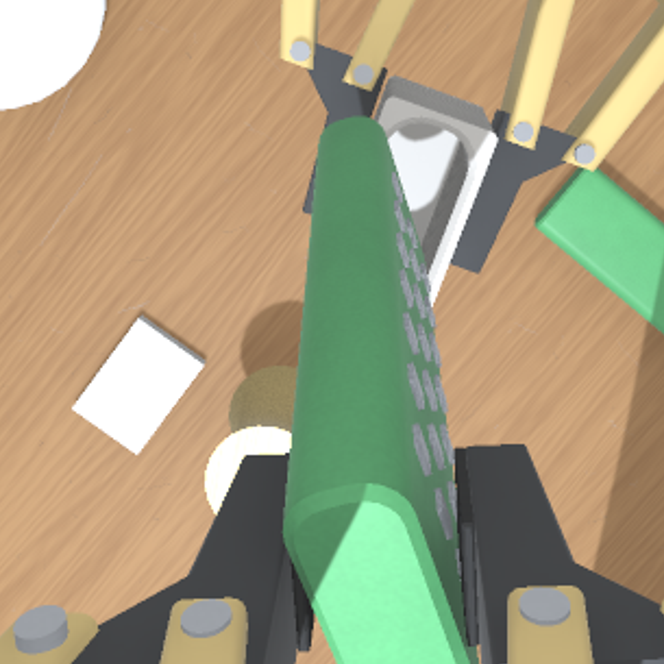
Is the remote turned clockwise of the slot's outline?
No.

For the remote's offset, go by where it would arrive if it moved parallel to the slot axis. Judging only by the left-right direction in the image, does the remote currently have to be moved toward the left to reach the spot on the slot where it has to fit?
No

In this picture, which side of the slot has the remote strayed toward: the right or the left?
It has strayed toward the left.

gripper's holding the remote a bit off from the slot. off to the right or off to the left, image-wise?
to the left

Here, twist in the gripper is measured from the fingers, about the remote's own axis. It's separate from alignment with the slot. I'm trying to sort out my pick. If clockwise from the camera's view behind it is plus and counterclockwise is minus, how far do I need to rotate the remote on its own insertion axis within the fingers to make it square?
13°

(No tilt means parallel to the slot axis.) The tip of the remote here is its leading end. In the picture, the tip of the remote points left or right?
left

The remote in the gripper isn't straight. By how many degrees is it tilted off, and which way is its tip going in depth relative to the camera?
11°, tip toward the camera

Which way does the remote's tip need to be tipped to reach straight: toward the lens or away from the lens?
Away from the lens, by 11°.

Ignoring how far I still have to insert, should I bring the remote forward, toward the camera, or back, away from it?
I should bring it back.

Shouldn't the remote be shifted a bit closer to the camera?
No

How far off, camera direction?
7.7 mm too close to the camera.
